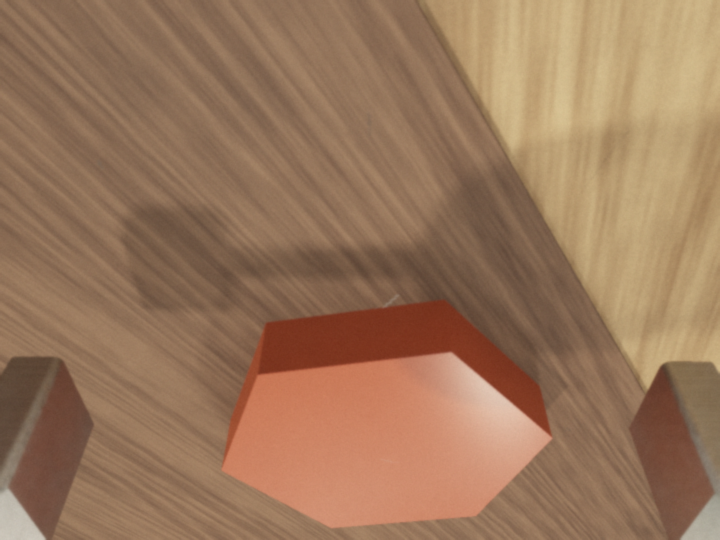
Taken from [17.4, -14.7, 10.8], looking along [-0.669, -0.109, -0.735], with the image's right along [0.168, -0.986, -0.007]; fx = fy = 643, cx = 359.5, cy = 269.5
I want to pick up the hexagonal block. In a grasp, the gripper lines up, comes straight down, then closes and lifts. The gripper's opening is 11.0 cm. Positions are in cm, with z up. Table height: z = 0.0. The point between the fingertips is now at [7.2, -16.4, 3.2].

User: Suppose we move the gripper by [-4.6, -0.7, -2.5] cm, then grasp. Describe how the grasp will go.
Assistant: It's held firmly, and lifts cleanly.
